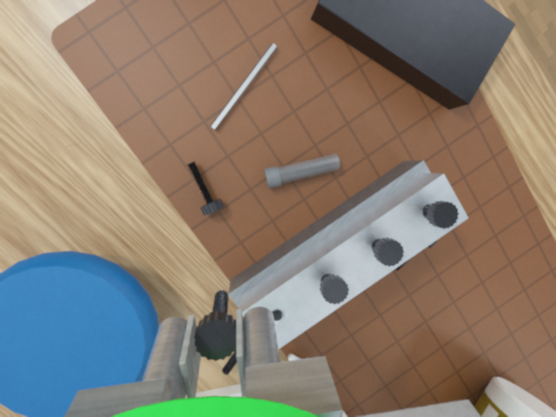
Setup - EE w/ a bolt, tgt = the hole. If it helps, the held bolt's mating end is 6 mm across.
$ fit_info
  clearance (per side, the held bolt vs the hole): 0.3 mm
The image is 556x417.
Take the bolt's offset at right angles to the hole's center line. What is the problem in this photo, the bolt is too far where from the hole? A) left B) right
A
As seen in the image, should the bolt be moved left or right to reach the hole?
Right
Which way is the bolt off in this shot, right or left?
It's off to the left.
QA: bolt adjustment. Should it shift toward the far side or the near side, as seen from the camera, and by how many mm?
Far side, 29.3 mm
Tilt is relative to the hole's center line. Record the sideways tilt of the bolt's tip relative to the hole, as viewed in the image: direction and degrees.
Left, 2°
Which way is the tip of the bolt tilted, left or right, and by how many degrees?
Left, 2 degrees
